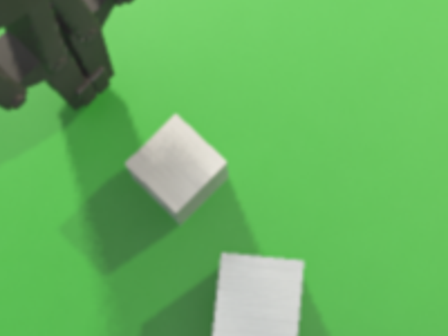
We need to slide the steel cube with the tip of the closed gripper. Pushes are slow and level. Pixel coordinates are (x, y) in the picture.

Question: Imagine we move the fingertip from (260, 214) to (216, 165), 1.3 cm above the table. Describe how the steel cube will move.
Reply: It slides, and turns counterclockwise by about 20° (seen from above).
